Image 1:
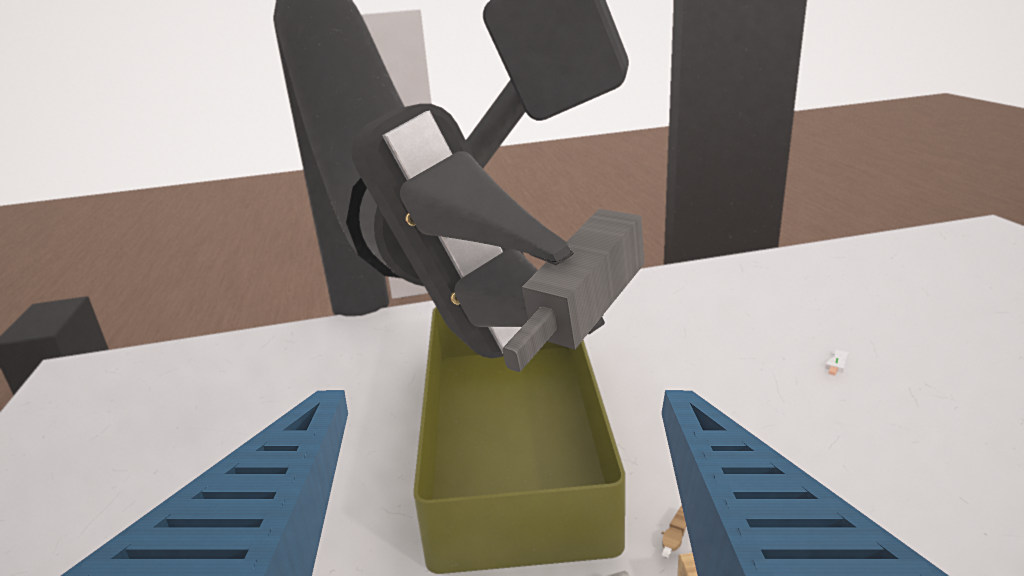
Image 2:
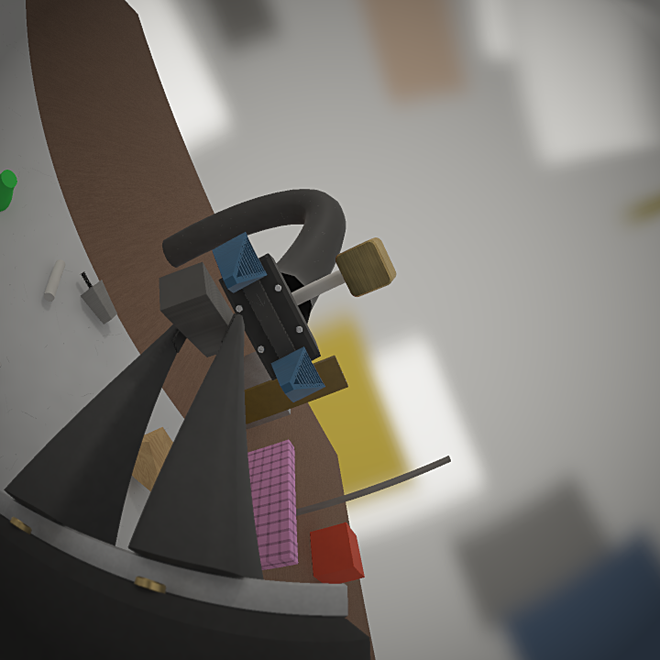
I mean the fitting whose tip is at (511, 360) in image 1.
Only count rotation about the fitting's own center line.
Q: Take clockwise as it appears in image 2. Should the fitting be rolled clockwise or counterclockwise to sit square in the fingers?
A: clockwise
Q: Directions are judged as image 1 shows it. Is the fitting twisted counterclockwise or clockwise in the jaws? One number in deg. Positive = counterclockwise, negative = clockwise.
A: -19
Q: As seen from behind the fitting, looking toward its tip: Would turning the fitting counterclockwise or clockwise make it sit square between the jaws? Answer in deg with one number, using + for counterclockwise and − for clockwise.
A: -19
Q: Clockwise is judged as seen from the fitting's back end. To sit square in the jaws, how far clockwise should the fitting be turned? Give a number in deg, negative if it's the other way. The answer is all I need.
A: 19
